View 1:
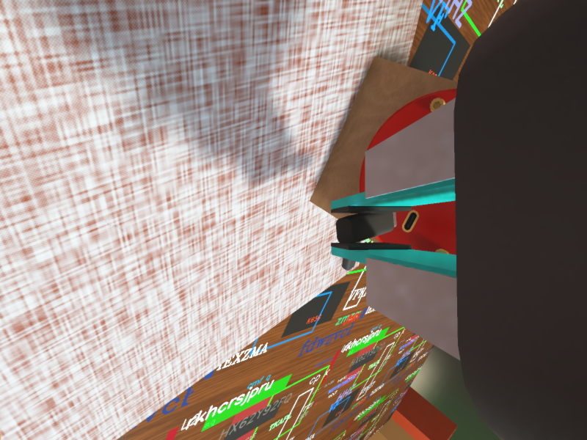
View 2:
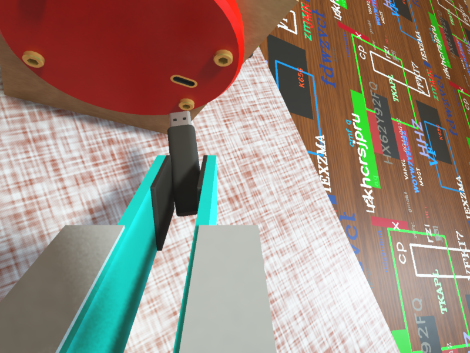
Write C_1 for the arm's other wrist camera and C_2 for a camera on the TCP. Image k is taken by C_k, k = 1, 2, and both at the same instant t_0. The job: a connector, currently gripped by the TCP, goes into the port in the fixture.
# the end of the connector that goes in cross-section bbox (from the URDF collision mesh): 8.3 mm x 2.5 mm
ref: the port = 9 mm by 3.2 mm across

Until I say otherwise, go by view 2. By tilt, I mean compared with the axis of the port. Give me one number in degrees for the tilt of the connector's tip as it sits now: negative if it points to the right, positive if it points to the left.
+9°

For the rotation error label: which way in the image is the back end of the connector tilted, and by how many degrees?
Right, 9°

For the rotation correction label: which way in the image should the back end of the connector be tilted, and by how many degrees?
Left, 9°

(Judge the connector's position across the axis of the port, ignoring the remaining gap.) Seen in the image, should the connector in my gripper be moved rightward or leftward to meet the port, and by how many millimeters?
Rightward, 1.0 mm

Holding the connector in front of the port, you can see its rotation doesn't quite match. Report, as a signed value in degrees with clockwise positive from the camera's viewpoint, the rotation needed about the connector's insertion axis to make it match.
+30 degrees

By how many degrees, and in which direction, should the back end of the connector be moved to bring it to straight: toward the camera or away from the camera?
3°, toward the camera

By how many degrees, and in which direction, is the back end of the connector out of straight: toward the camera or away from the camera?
3°, away from the camera

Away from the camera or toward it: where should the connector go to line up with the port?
Toward it

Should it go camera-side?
Yes.
